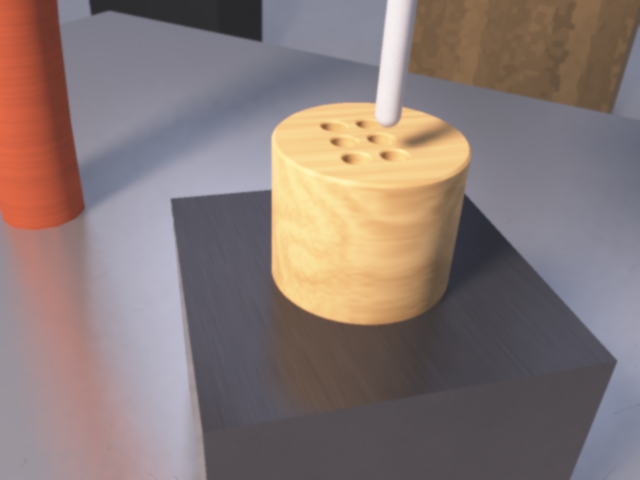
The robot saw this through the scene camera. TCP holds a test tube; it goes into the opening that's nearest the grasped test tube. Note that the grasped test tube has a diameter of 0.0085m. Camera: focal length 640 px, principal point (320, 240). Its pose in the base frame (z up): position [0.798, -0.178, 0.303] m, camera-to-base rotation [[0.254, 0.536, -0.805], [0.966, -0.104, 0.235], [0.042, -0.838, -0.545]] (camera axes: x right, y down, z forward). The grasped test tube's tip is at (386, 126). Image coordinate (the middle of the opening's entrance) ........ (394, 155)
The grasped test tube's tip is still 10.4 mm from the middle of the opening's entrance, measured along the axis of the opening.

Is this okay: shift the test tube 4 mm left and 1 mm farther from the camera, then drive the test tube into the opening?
Not yet. That move goes the wrong way. Shift the test tube 4 mm right and 1 mm farther from the camera. Then guide it straight in.
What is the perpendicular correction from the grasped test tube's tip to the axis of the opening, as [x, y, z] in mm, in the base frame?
[0.3, 3.8, 0.0]
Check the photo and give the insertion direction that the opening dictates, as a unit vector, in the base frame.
[0.00, 0.00, -1.00]
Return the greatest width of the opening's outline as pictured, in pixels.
28
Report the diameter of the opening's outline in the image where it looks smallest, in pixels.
12
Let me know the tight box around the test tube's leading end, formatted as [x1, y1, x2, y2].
[380, 124, 392, 129]
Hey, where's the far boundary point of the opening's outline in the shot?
(395, 149)
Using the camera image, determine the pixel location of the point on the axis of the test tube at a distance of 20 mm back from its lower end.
(394, 66)
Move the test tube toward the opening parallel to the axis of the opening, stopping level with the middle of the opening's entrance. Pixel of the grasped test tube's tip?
(383, 155)
